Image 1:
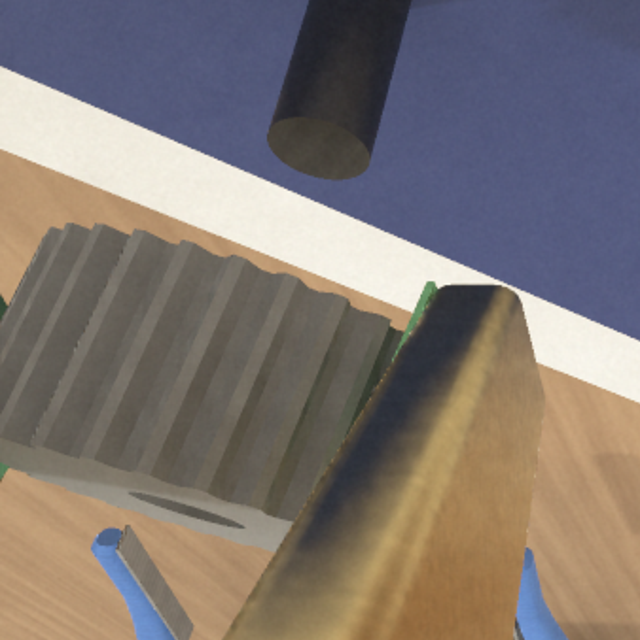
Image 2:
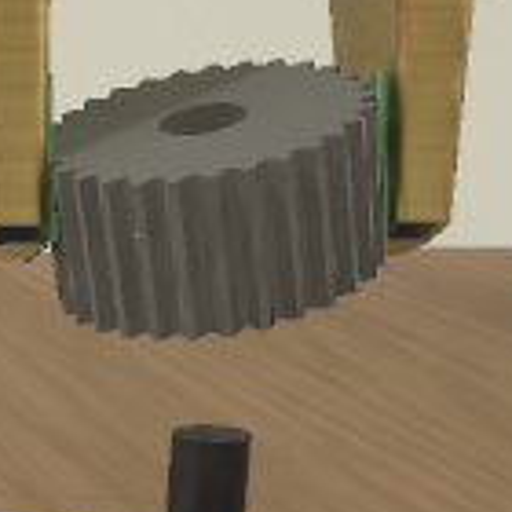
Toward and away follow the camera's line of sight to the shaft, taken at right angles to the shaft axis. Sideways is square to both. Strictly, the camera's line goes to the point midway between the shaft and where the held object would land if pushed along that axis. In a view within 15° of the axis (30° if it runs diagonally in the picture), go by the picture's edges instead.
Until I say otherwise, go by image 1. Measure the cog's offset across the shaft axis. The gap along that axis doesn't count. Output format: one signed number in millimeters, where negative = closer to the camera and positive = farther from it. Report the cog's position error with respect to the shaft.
1.3
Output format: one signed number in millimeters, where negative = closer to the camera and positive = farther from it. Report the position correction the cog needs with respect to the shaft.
-1.3
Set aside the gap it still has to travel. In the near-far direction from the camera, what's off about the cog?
It's too far from the camera.
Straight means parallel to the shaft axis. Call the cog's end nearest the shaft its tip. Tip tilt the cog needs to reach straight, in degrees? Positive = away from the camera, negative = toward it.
+16.3°
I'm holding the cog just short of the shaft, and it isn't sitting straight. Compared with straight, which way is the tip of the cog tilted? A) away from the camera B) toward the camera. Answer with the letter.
B
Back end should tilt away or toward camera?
toward
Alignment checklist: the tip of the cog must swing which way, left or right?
left
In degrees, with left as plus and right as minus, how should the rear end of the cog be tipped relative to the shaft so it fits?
-6.7°
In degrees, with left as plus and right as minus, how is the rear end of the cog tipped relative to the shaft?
+6.7°
